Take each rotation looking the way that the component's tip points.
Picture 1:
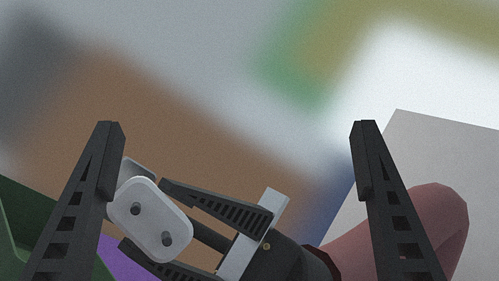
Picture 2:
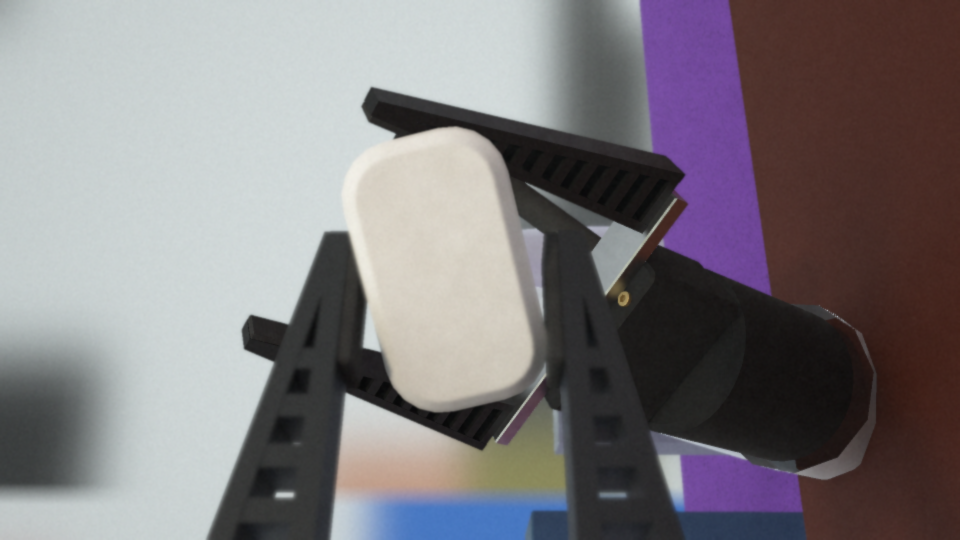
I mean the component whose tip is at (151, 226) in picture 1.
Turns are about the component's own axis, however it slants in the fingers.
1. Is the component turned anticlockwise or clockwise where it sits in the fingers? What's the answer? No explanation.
anticlockwise
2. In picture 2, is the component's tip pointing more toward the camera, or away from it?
away
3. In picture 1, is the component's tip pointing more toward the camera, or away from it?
toward
